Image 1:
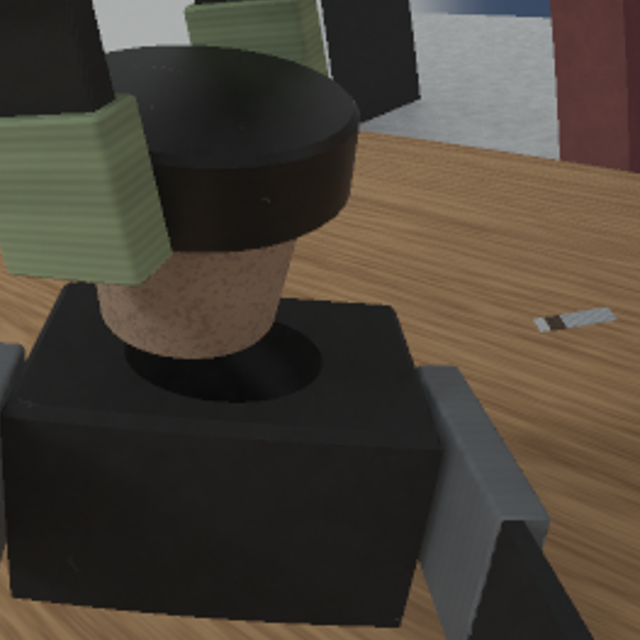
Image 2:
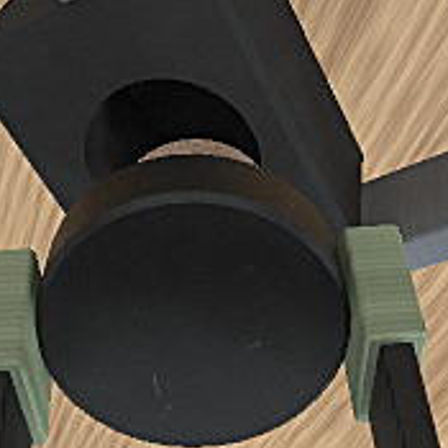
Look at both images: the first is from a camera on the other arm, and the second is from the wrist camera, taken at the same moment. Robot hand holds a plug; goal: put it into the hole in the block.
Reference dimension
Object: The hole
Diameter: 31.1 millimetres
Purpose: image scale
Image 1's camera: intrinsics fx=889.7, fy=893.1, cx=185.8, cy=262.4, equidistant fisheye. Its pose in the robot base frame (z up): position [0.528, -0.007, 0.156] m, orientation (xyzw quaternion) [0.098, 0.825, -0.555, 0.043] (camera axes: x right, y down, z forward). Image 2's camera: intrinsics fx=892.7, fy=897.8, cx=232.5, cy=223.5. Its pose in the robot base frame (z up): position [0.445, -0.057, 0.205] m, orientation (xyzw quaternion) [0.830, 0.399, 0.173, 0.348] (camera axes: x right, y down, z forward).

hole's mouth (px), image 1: (223, 352)
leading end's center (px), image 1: (187, 305)
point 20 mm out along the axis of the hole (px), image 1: (233, 230)
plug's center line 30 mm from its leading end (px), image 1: (197, 116)
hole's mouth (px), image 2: (171, 161)
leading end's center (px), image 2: (196, 210)
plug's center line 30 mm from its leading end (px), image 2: (193, 320)
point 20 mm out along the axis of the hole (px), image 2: (147, 228)
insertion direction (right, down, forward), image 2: [0.13, -0.57, 0.81]
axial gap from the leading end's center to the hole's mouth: 9 mm
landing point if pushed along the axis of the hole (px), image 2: (205, 181)
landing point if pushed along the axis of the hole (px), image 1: (184, 359)
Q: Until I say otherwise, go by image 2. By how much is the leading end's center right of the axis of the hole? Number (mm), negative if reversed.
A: 7
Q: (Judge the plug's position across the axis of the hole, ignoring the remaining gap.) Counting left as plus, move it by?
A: 7 mm
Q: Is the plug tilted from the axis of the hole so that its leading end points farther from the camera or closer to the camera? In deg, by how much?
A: farther, 7.1°
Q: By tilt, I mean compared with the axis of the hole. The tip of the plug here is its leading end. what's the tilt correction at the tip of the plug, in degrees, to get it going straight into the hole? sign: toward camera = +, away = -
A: +7.1°
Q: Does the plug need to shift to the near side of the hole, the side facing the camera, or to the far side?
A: near
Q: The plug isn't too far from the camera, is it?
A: Yes, it is.
